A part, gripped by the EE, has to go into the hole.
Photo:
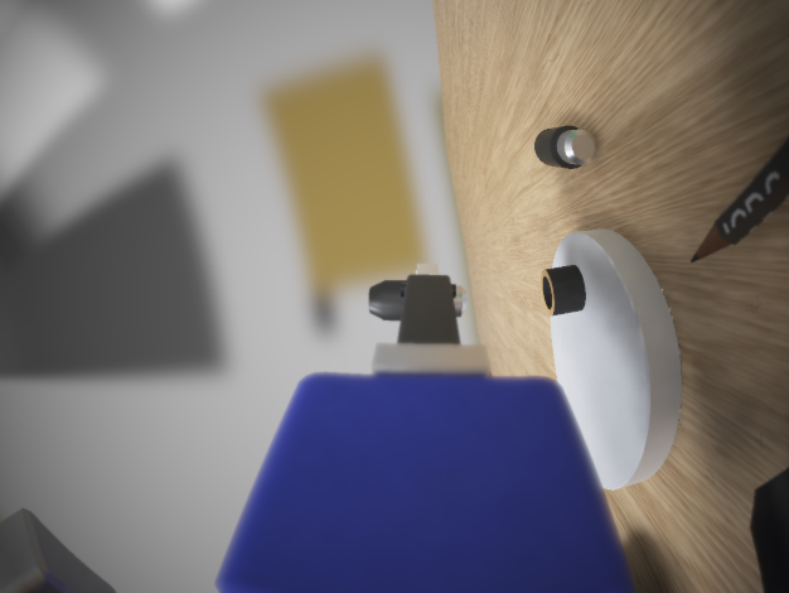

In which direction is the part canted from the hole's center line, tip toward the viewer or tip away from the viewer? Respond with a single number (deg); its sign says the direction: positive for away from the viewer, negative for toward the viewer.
6
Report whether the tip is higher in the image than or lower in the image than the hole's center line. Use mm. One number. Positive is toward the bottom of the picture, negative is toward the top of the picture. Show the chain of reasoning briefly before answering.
Tip at (465, 301), hole at (547, 292)
Gap along the axis ≈ 37.8 mm
Pushed straight in, it lands at (541, 289)
Its miss has a component of 4.4 px toward the top of the picture
Scale that way ≈ 2.14 px/mm
Offset = 4.4 / 2.14 = 2.1 mm
Answer: -2.1
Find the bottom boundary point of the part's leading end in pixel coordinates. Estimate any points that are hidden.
(465, 312)
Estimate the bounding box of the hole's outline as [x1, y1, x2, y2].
[542, 276, 552, 309]
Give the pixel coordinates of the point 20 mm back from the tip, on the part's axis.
(423, 301)
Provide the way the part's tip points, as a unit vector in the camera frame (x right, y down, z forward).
[1.00, 0.02, -0.06]
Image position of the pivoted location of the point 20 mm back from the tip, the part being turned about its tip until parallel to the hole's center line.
(424, 308)
